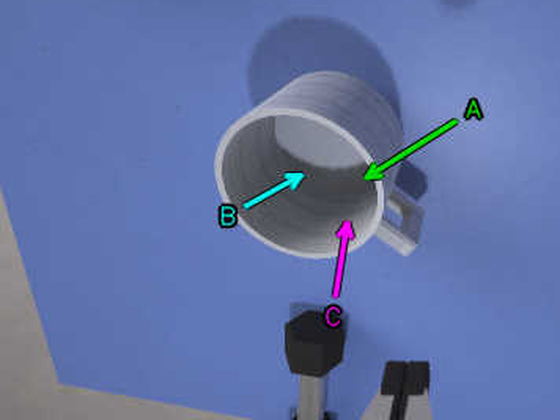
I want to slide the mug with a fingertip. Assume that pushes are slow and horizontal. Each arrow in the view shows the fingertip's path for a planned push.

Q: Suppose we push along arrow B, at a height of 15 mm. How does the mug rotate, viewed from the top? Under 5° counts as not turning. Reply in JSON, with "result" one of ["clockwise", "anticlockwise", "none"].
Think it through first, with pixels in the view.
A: The push goes from (246, 205) to (300, 175).
In the view, it goes mostly right.
The center of mass is at (333, 163). Projected to the push's height, it's at (340, 153).
The push's line passes through the center of mass.
Pushing right, through the center of mass, slides it with almost no turn.
Answer: {"result": "none"}
